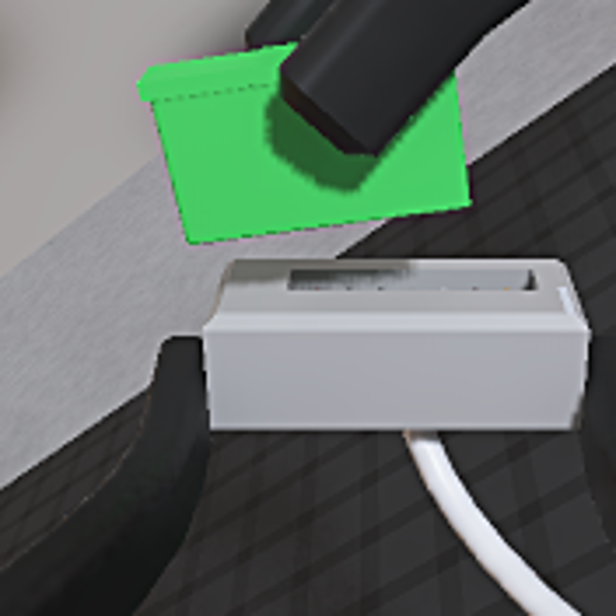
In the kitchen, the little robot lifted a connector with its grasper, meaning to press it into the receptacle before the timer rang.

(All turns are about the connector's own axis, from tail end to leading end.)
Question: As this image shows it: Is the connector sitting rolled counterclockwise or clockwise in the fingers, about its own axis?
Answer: Clockwise
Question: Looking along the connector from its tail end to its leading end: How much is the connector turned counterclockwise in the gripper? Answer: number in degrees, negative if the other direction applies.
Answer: -17
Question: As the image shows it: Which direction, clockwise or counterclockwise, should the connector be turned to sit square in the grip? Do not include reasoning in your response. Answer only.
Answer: Counterclockwise
